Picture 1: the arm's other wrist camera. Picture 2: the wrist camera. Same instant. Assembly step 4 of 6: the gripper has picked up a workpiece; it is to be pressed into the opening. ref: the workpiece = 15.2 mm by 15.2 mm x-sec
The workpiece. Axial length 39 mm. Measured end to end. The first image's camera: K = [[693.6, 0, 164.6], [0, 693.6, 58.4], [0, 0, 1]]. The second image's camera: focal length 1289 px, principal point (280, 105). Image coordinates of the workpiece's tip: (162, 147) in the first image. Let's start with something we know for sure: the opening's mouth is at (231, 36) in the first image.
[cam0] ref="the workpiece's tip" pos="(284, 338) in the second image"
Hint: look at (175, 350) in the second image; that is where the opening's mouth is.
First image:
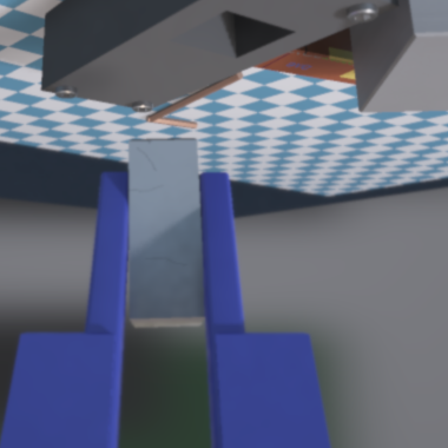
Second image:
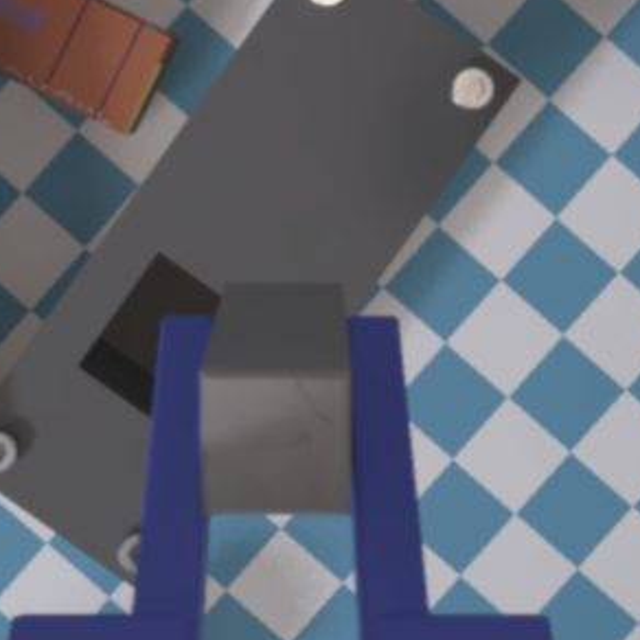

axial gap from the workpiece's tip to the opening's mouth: 25.1 mm

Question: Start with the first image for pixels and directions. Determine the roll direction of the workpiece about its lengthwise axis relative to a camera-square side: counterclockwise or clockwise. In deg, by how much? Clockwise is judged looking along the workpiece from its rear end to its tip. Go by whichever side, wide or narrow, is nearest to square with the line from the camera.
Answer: clockwise, 0.2°
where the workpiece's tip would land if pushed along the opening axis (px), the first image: (162, 47)
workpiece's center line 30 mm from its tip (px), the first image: (166, 281)

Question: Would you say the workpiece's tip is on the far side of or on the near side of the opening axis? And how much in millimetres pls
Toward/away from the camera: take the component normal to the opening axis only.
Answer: far side, 6.0 mm

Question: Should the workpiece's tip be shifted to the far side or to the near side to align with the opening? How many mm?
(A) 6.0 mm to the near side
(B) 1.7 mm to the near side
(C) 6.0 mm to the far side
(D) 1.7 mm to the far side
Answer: A
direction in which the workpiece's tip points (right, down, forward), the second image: [0.03, -0.10, 0.99]

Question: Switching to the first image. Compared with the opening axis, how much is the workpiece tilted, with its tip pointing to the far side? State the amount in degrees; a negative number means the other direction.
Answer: 4.3
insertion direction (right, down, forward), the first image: [-0.01, -0.94, 0.35]

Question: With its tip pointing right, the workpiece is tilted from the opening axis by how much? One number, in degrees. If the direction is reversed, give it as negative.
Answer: -1.2
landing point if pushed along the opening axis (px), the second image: (285, 304)
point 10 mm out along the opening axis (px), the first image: (233, 76)
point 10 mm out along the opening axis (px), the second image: (169, 364)
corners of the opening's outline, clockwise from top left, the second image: (158, 251), (274, 333), (192, 448), (77, 366)

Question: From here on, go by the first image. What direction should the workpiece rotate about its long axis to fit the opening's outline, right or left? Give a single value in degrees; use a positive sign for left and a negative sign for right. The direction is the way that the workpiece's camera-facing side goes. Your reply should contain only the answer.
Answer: -35.4

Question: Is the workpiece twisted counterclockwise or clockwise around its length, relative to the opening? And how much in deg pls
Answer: counterclockwise, 35.4°
